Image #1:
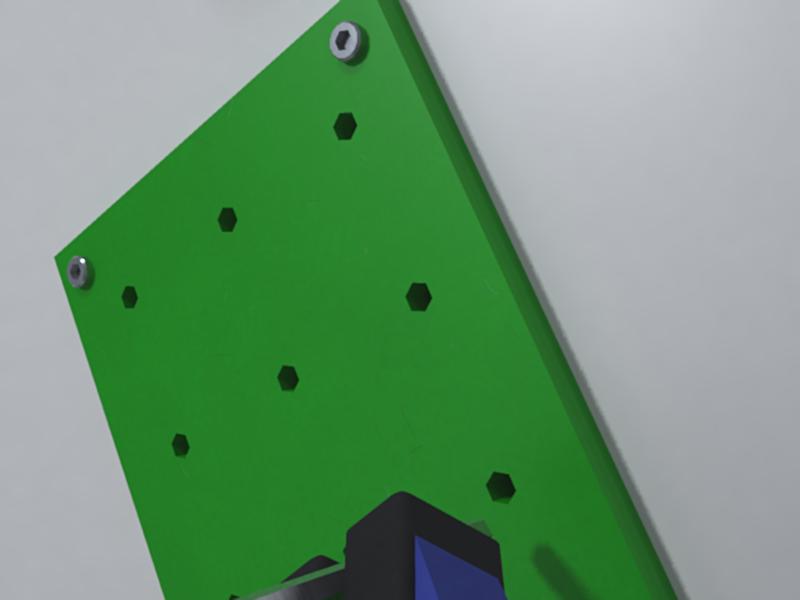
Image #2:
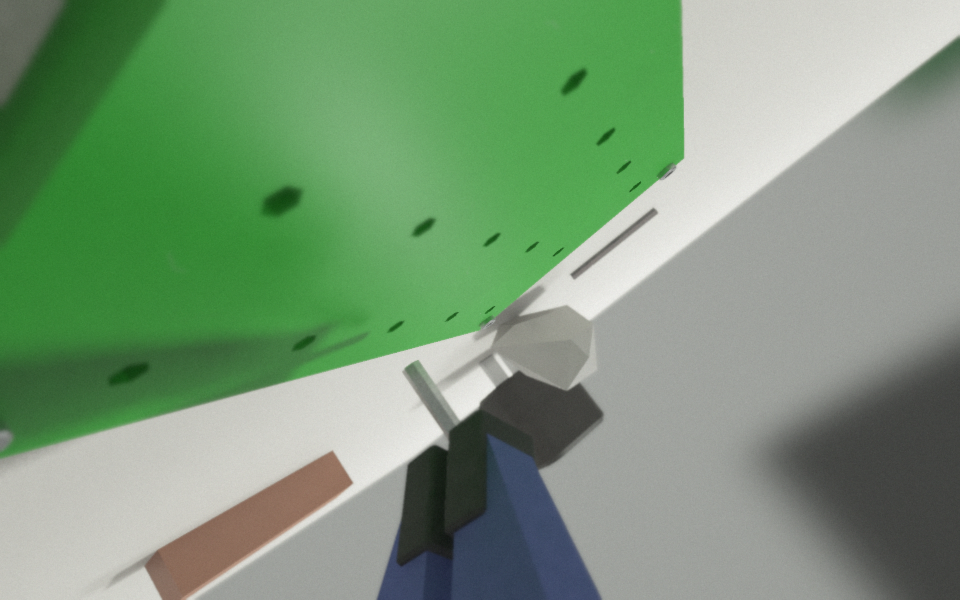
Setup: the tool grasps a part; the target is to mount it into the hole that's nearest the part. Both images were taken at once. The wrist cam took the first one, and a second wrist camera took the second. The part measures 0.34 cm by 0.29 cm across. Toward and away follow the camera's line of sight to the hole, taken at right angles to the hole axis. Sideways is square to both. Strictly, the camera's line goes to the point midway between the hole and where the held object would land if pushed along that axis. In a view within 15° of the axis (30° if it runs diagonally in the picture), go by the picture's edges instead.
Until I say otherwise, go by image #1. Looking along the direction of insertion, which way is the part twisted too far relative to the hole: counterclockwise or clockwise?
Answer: counterclockwise

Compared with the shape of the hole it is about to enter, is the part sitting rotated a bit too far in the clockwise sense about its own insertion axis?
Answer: No

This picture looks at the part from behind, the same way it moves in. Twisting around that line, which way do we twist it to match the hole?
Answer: Clockwise.

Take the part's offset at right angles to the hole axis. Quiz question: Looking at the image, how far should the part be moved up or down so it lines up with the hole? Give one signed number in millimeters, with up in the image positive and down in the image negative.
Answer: +3.5 mm

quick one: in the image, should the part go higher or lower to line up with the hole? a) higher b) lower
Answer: a
